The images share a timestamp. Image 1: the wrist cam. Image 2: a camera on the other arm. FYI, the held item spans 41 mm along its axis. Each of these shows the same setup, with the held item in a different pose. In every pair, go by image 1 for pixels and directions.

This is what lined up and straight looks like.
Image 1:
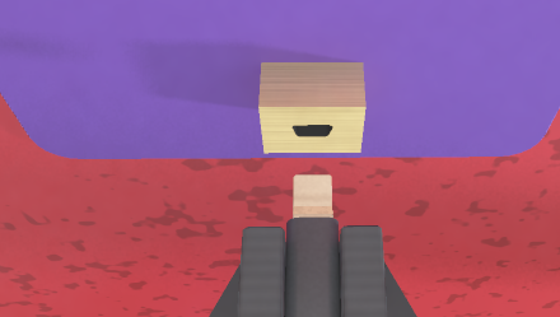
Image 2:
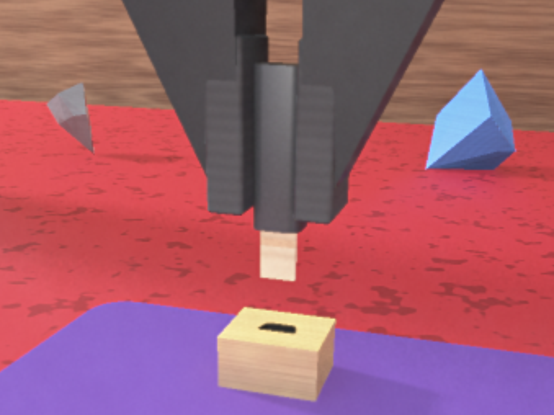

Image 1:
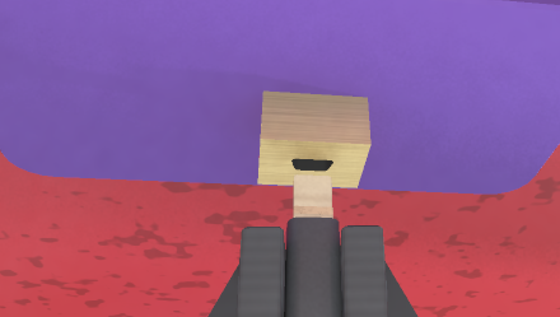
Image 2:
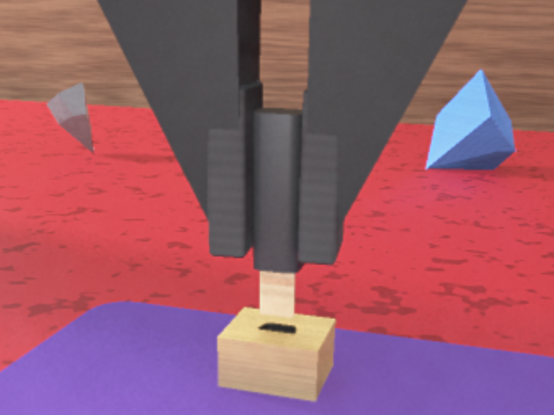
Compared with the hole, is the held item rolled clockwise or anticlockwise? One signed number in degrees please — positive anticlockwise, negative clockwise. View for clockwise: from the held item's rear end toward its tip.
0
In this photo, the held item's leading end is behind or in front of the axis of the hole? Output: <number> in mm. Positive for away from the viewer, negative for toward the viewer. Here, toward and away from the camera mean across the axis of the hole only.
-0.3
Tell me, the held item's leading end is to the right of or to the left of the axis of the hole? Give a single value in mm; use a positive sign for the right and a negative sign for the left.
0.0
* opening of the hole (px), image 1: [311, 165]
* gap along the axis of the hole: 3.6 mm
